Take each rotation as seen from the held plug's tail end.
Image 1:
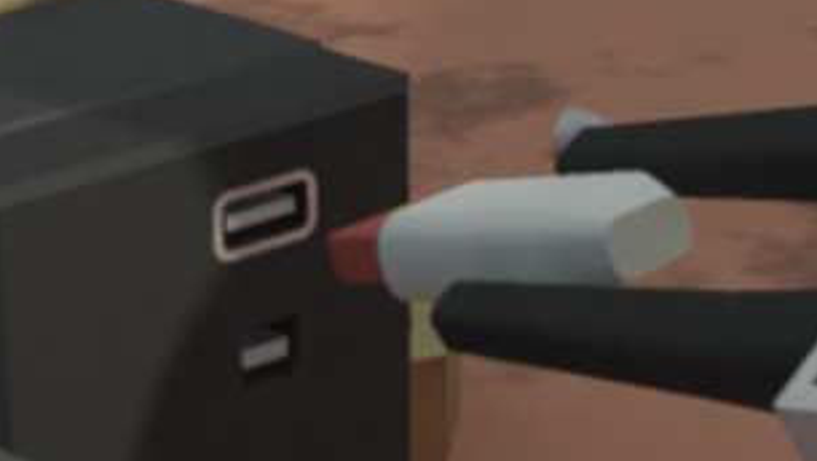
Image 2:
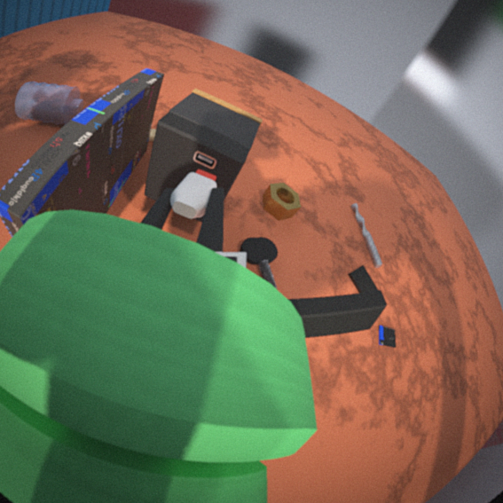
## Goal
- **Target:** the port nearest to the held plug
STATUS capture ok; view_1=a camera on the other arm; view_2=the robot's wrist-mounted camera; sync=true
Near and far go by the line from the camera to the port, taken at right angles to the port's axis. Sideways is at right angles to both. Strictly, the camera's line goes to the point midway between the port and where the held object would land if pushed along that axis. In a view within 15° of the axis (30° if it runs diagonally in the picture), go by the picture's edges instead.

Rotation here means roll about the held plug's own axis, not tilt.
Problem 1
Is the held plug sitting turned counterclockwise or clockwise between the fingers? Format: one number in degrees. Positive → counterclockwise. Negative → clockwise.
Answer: -23.0
